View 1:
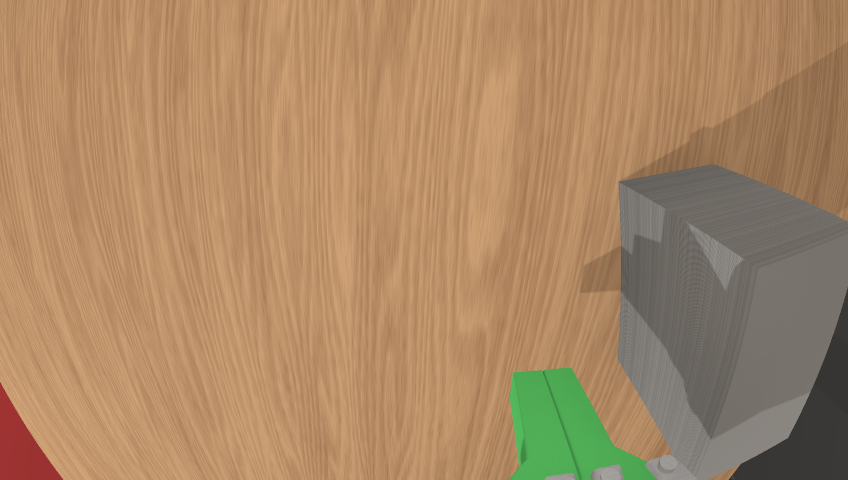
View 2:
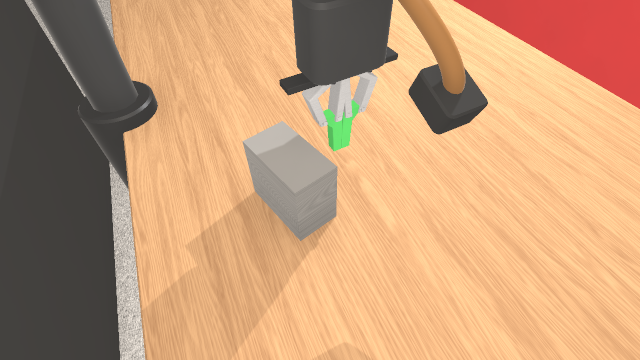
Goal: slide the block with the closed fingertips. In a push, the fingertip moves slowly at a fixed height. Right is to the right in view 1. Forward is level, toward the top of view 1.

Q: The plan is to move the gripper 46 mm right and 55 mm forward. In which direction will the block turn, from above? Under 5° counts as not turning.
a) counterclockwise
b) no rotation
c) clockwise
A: c

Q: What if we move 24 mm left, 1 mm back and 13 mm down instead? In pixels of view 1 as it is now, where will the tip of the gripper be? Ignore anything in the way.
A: (457, 363)

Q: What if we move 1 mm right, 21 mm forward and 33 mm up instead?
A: (596, 409)

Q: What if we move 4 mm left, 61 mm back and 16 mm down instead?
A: (496, 463)

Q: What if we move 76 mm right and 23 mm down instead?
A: (698, 325)

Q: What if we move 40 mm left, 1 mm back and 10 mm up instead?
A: (403, 415)
